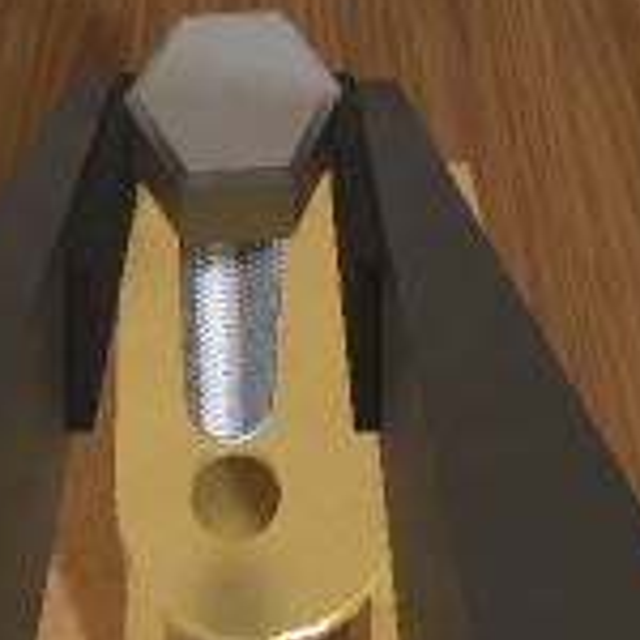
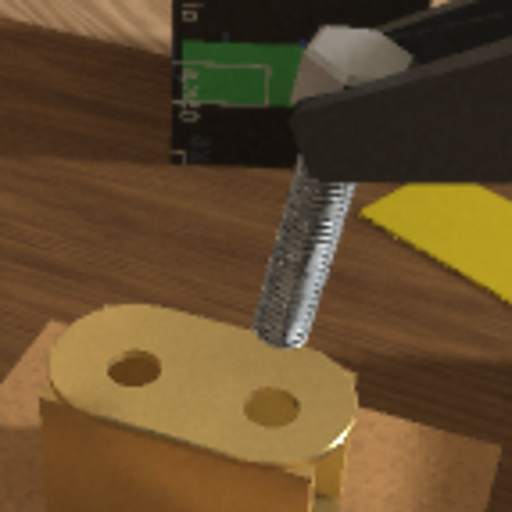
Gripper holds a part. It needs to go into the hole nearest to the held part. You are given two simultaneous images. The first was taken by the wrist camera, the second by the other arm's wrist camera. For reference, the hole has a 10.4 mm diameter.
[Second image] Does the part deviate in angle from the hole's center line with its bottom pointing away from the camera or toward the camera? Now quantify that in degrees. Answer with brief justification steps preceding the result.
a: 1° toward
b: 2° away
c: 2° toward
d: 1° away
If it were straight, the part would be seen about 50° from end-on
It's seen about 48° from end-on
Its rear end leans 50 - 48 = 2° toward the camera, so its bottom points away from the camera
Final answer: b
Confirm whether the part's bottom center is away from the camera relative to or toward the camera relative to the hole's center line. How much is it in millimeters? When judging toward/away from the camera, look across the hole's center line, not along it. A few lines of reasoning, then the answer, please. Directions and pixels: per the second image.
The second image: bottom at (279,330), hole at (271,407)
The first image: bottom at (229,394), hole at (235,490)
Let g be the gap along the axis, d the offset away from the second image's camera, and s the offset to the right in the second image
s ≈ 0.5 mm
In the second image it looks 13.0 mm out along the axis: 0.73 g + 0.69 d = 13.0
In the first image it looks -0.4 mm across the axis (right is positive): 0.95 d + 0.31 s = -0.4
Solving: g = 18.4 mm, d = -0.6 mm
Final answer: toward, 0.6 mm
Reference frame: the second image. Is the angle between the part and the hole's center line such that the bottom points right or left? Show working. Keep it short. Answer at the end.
Bottom at (279,330)
50 mm back along its center line: (351,91)
If it were straight, that would be at (296,76)
The difference has a component of 55.9 px right
At about 6.66 px/mm, that's 55.9 / 6.66 = 8.4 mm
Its rear end leans asin(8.4 / 50) = 10° that way, so its bottom points left
Final answer: left
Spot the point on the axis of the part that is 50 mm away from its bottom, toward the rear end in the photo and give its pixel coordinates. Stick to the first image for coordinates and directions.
(233,134)
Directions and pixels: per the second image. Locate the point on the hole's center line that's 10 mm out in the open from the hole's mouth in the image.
(273,365)
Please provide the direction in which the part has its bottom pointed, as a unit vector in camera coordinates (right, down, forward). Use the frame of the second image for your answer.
[-0.18, 0.80, 0.57]
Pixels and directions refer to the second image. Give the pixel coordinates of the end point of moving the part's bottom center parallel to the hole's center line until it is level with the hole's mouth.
(274,409)
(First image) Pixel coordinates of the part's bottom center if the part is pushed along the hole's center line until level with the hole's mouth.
(231,497)
